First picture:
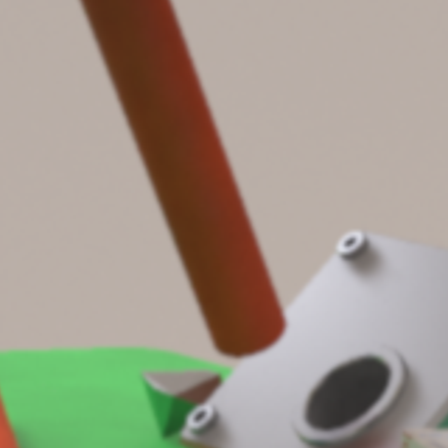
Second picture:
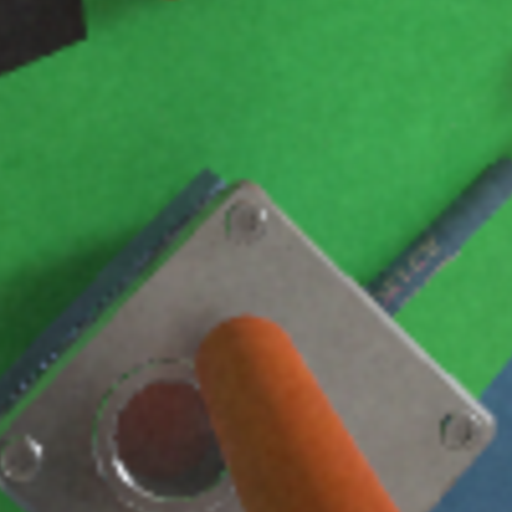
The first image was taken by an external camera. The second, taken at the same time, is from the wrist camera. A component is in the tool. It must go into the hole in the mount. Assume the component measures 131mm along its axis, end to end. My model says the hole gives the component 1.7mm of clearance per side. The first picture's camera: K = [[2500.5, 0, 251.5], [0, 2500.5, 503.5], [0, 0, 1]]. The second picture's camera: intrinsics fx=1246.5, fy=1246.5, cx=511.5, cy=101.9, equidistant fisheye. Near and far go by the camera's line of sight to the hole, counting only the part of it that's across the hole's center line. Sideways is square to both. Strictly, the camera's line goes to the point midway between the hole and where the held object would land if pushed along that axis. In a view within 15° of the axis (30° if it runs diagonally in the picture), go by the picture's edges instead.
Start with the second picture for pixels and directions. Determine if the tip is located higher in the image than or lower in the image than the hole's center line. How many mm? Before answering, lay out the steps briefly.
Tip at (245, 365), hole at (173, 440)
Gap along the axis ≈ 14.6 mm
Pushed straight in, it lands at (229, 358)
Its miss has a component of 82.0 px up in the image
Scale that way ≈ 6.93 px/mm
Offset = 82.0 / 6.93 = 11.8 mm
Answer: 11.8 mm higher
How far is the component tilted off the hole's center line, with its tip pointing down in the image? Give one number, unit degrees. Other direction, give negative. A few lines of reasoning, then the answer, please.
Tip at (245, 365)
30 mm back along its center line: (287, 451)
If it were straight, that would be at (289, 381)
The difference has a component of 71.7 px down in the image
At about 9.03 px/mm, that's 71.7 / 9.03 = 7.9 mm
Its back end leans asin(7.9 / 30) = 15° that way, so its tip points up in the image
Answer: -15
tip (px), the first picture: (249, 332)
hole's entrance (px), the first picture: (347, 392)
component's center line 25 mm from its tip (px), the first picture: (208, 222)
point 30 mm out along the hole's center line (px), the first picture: (258, 275)
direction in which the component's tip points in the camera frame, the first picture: [0.28, 0.71, 0.65]
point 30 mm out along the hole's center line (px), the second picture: (199, 470)
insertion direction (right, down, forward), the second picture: [-0.36, 0.14, 0.92]
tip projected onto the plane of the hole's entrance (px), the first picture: (291, 386)
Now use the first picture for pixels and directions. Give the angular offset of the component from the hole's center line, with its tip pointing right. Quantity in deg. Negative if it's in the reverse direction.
-14
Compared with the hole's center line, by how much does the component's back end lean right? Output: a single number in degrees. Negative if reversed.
+14
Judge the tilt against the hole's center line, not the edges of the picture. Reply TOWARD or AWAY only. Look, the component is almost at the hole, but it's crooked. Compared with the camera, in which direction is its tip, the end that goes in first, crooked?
AWAY
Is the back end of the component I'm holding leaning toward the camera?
Yes.
